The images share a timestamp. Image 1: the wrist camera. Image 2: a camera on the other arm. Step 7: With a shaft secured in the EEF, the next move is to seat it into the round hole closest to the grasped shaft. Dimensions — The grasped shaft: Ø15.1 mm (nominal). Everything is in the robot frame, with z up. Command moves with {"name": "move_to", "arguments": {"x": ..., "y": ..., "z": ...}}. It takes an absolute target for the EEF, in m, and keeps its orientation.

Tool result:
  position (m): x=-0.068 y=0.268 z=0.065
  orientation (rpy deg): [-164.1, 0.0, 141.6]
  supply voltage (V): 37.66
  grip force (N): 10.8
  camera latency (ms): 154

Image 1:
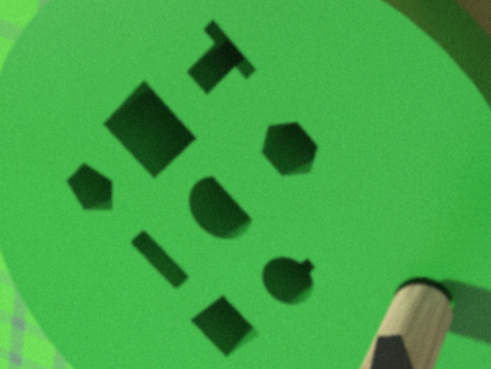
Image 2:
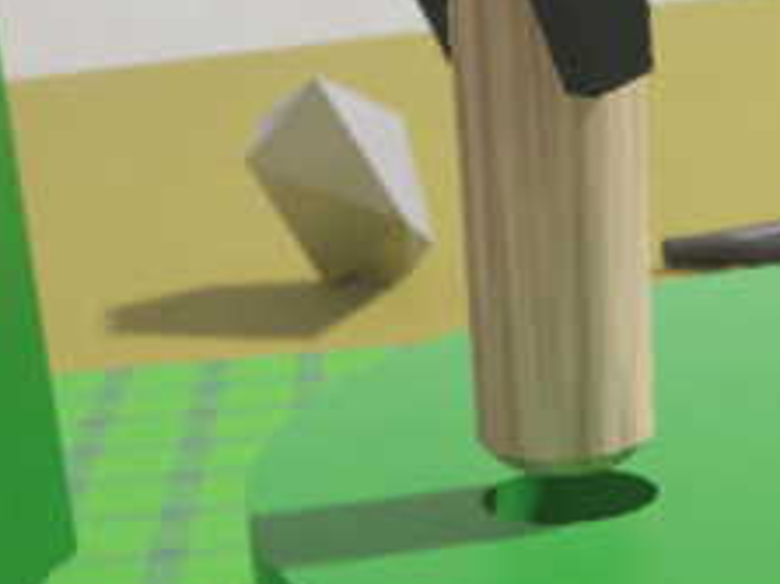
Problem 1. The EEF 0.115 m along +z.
{"name": "move_to", "arguments": {"x": -0.068, "y": 0.268, "z": 0.180}}
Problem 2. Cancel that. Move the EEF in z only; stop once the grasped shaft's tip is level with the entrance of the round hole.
{"name": "move_to", "arguments": {"x": -0.068, "y": 0.268, "z": 0.061}}
